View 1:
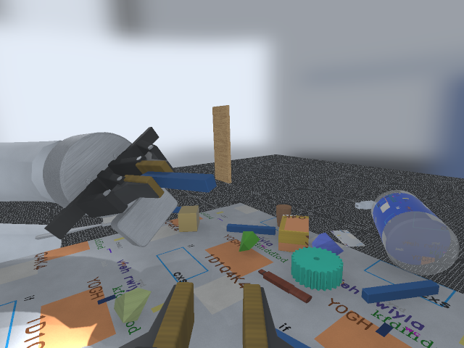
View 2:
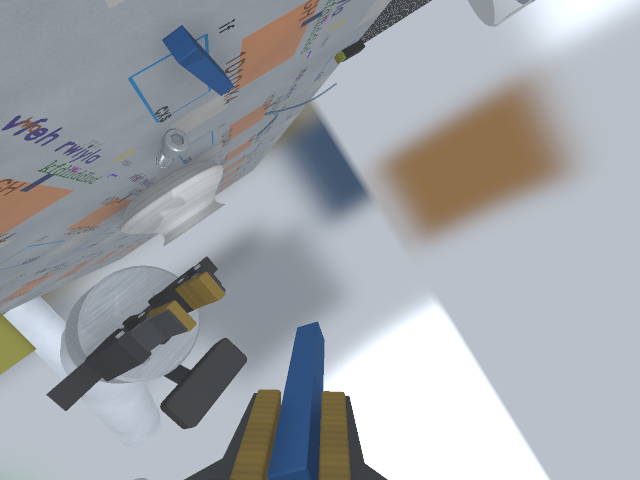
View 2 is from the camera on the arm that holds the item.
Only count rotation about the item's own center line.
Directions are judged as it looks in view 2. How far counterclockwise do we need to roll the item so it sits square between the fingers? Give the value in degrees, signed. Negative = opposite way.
-19
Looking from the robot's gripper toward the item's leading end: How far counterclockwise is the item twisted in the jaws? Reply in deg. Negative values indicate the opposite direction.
19
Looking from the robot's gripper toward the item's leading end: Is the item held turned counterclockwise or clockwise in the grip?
counterclockwise
